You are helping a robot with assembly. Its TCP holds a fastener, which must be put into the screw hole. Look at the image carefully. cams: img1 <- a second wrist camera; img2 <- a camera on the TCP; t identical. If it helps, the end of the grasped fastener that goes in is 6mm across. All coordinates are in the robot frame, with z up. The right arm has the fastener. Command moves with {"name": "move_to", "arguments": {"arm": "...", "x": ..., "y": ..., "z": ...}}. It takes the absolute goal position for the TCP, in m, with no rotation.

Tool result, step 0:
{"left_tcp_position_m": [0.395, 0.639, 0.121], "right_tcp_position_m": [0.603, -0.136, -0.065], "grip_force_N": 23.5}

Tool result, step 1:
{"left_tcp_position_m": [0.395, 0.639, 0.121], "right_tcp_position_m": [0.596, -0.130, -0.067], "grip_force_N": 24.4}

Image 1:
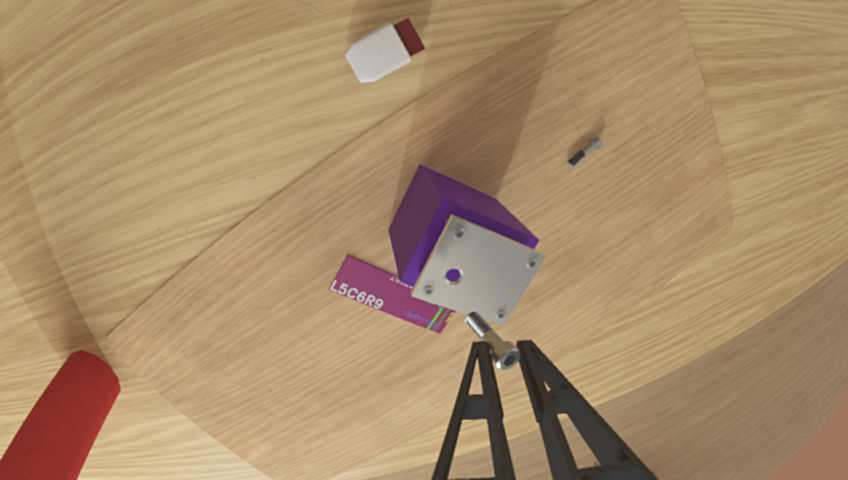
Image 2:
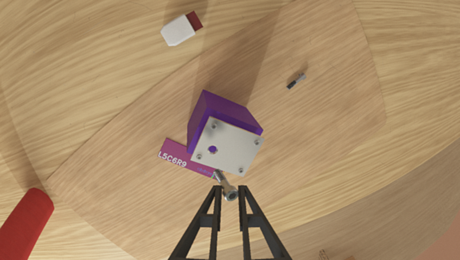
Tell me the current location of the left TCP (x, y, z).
[0.395, 0.639, 0.121]

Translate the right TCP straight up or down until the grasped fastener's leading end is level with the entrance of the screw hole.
{"name": "move_to", "arguments": {"arm": "right", "x": 0.596, "y": -0.130, "z": -0.097}}

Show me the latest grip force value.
24.4 N
